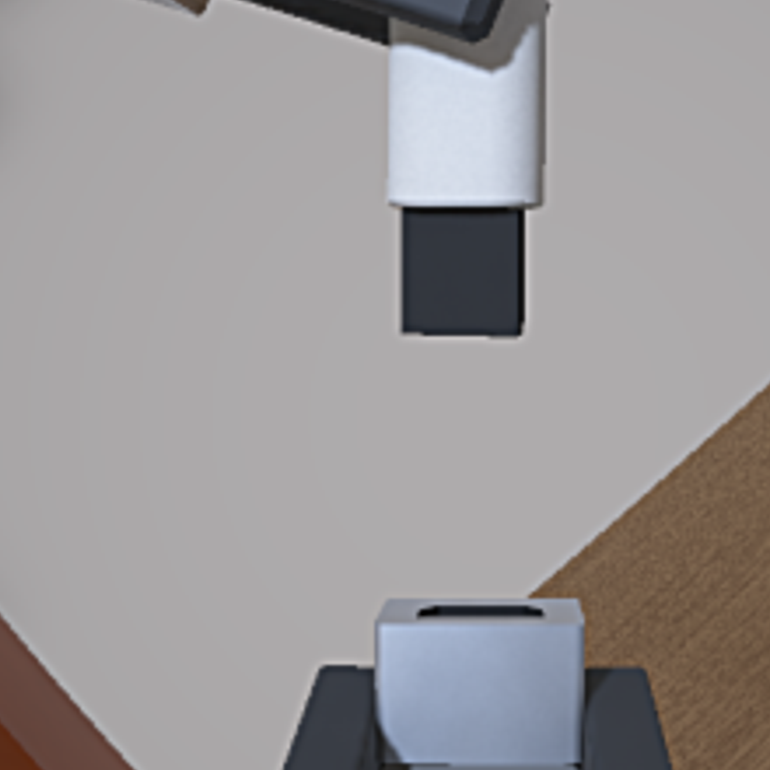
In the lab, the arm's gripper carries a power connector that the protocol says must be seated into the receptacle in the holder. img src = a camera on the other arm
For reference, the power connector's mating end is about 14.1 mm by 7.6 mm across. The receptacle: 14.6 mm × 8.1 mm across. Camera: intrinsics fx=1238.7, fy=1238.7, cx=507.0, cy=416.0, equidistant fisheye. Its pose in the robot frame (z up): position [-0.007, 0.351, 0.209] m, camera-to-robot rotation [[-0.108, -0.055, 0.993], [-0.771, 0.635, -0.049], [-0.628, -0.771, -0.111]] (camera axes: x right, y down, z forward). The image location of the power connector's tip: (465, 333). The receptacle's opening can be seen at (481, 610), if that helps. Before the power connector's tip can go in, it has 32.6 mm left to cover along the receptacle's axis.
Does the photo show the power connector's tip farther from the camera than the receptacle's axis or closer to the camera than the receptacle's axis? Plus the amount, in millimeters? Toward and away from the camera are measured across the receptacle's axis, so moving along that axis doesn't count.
Hard to tell from this view: somewhere between 3.0 mm farther and 13.0 mm farther. A closer look or another angle would help.
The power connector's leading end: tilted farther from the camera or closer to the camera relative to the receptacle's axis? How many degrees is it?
Farther, 7°
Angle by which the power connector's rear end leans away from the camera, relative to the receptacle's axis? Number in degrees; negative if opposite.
-7
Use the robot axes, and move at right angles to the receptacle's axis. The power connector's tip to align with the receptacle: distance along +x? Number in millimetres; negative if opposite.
-5.8
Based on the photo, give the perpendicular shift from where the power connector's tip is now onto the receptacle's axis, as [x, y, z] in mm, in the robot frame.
[-5.8, -1.2, -0.7]
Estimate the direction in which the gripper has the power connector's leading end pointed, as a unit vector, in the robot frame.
[0.09, 0.63, -0.77]
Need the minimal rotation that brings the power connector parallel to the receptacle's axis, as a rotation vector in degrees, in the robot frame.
[0, 5, 4]
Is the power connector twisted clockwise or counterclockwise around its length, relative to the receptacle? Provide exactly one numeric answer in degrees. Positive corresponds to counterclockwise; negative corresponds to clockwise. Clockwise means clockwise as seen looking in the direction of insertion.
-11
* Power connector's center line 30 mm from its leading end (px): (467, 85)
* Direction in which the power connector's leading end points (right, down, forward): [-0.01, 0.99, 0.15]
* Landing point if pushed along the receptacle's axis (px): (465, 602)
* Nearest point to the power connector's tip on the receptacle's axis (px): (480, 331)
